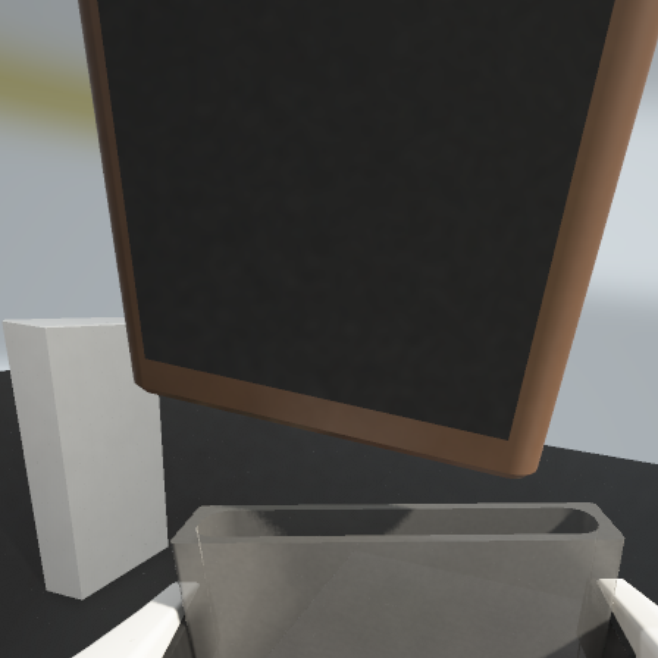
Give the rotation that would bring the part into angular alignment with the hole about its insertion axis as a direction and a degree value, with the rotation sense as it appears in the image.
anticlockwise 17 deg
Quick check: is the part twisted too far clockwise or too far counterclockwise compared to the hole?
clockwise
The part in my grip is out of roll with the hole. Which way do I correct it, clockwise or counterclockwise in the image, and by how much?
Counterclockwise, by 17°.
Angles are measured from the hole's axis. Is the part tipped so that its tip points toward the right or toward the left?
Its tip points toward the left.
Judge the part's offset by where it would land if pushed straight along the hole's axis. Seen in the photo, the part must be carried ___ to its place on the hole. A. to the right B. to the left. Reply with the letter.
A
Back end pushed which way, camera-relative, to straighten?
Away from the camera.
